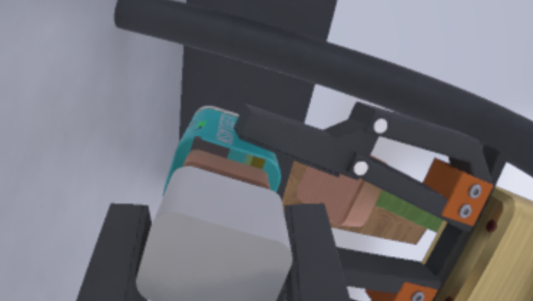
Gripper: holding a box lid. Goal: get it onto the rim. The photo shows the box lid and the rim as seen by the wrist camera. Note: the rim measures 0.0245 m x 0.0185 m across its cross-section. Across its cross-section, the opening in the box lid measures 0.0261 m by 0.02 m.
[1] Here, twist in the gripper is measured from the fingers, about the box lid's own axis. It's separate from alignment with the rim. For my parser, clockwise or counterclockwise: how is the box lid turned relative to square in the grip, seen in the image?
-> clockwise
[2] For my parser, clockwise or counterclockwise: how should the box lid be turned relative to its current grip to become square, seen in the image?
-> counterclockwise
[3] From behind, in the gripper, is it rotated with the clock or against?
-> with
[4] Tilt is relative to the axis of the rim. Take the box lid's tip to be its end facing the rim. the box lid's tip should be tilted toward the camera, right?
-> no
